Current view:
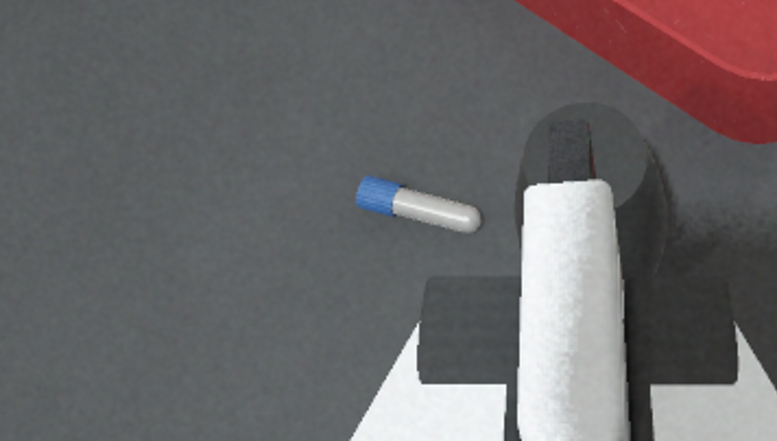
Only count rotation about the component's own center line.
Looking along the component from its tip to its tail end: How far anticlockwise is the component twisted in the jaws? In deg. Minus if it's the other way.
-7
